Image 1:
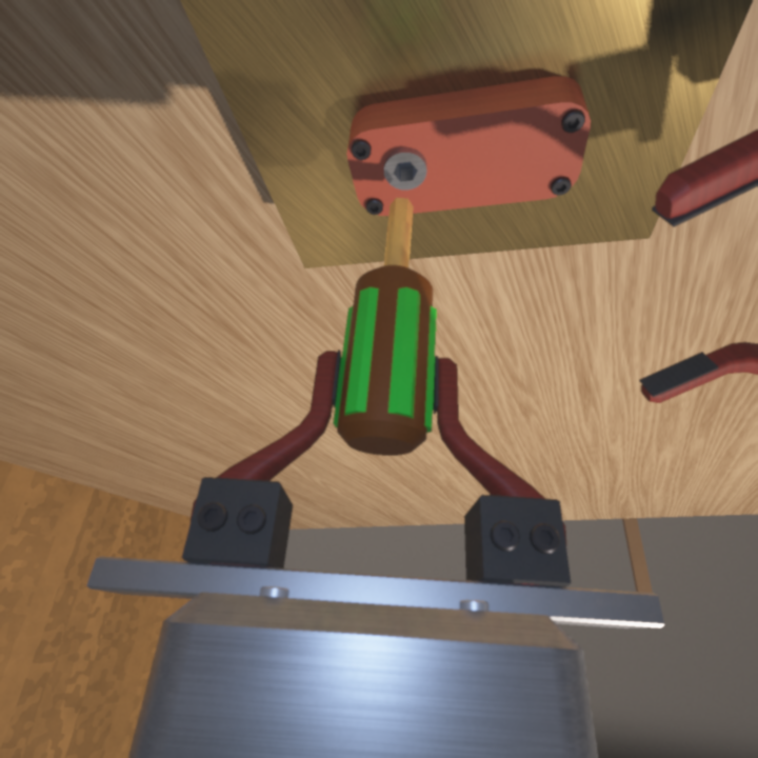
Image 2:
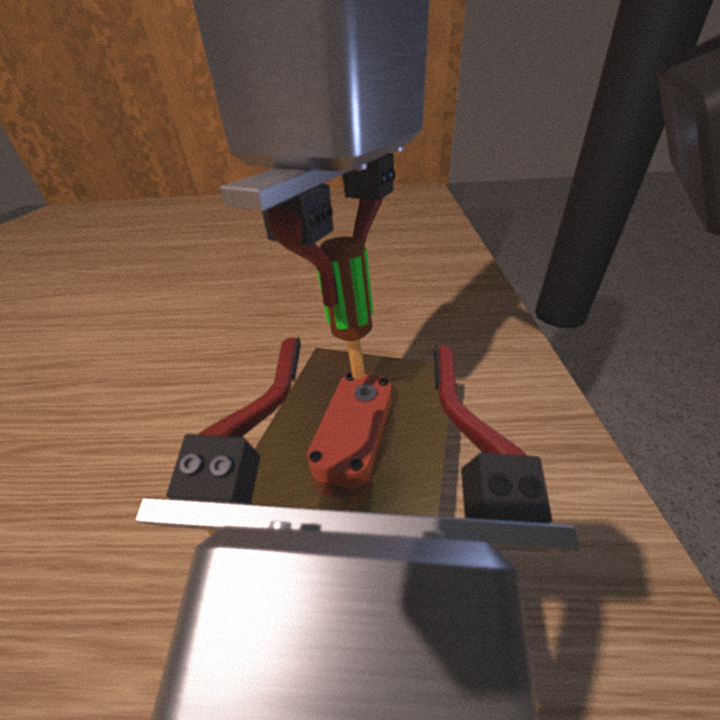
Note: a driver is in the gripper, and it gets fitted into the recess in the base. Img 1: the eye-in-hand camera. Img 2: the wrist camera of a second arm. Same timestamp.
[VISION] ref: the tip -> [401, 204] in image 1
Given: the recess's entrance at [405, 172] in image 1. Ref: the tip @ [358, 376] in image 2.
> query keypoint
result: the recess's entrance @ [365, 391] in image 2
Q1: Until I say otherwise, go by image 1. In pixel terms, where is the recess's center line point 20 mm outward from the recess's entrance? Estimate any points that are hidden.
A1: [403, 215]
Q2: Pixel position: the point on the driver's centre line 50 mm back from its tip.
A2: [389, 340]
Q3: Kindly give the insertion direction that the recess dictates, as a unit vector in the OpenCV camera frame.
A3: [0.06, -0.87, 0.48]
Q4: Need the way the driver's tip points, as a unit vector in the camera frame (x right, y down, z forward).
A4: [0.09, -0.91, 0.41]
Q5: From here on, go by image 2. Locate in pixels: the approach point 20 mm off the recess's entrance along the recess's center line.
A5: [363, 366]
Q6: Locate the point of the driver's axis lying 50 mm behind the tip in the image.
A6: [347, 300]
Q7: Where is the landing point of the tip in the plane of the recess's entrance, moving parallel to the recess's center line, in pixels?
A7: [359, 389]
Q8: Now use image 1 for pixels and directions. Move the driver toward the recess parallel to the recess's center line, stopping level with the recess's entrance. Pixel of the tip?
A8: [402, 182]
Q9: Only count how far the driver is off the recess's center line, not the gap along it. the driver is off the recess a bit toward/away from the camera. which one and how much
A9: away, 4.1 mm
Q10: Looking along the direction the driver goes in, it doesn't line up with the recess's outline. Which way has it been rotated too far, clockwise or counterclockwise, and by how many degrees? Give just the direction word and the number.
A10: clockwise 11.5
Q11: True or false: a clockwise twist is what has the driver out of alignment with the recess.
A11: True
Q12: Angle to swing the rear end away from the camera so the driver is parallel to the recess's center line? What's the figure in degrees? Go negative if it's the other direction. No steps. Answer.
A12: -4.6
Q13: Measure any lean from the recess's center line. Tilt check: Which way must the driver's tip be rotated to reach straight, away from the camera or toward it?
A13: The tip must be rotated 4.6° away from the camera.
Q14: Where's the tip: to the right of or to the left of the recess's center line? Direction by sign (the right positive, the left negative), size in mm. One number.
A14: -0.7
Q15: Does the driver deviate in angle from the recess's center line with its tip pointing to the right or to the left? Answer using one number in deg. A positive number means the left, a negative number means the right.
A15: -1.7
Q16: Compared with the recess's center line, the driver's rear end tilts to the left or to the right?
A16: Left
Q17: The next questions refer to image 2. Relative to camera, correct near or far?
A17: Near
